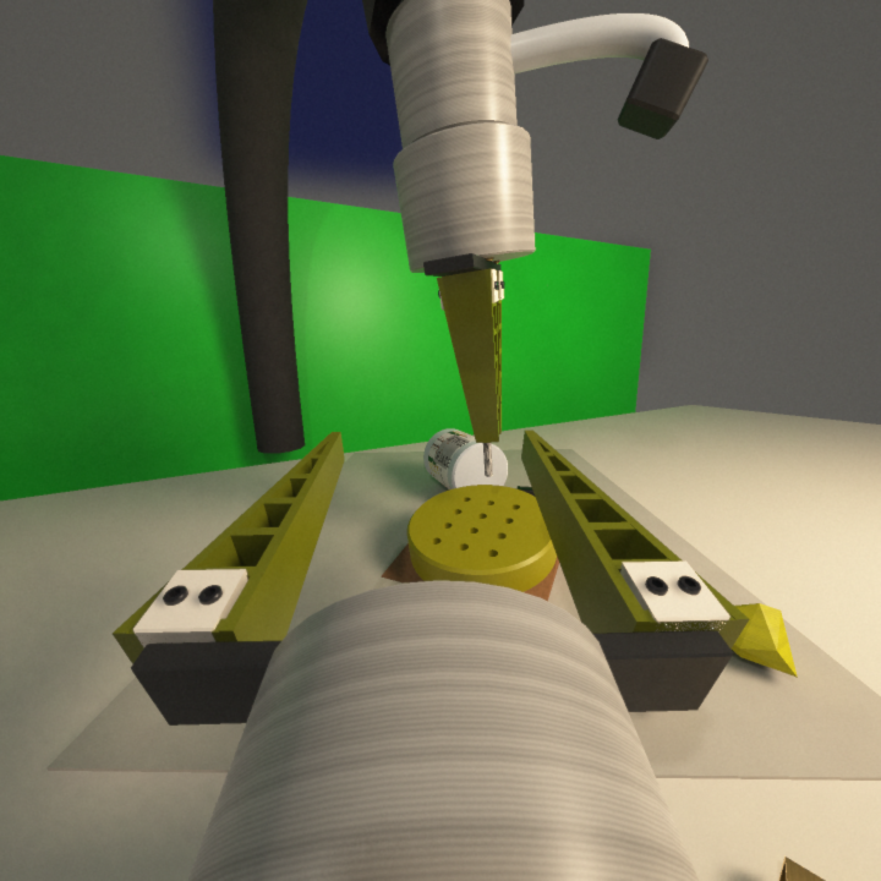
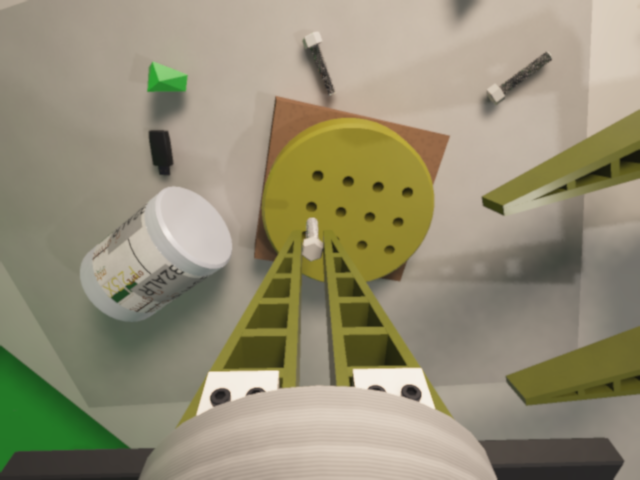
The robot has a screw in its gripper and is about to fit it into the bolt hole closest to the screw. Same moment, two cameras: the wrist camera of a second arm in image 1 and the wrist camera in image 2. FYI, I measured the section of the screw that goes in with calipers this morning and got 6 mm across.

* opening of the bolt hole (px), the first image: [490, 503]
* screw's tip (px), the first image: [488, 475]
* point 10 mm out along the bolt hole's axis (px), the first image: [489, 491]
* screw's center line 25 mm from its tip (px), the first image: [487, 444]
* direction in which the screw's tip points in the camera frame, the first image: [0.10, 0.92, 0.37]
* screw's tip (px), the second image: [312, 222]
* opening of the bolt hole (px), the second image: [311, 207]
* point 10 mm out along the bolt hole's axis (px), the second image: [311, 213]
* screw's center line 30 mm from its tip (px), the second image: [312, 248]
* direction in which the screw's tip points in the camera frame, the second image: [-0.03, -0.44, 0.90]
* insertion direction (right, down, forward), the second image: [-0.03, -0.44, 0.90]
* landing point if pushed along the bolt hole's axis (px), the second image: [311, 206]
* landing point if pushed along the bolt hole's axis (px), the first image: [490, 503]
